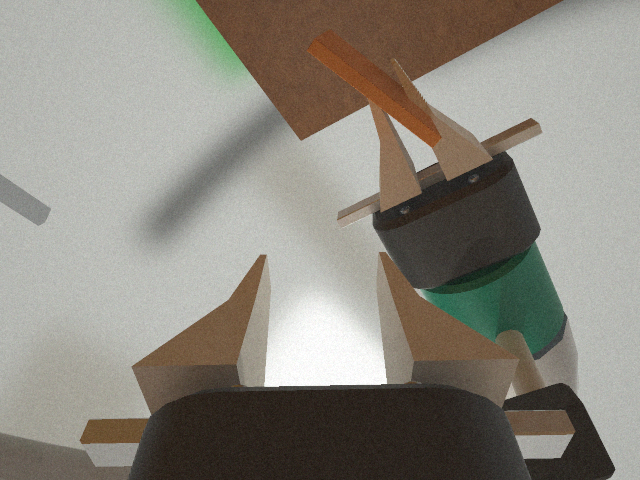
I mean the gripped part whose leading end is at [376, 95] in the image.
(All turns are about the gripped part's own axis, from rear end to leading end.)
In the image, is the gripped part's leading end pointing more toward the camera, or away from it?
Toward
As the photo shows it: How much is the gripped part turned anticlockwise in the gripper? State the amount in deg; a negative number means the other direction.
24
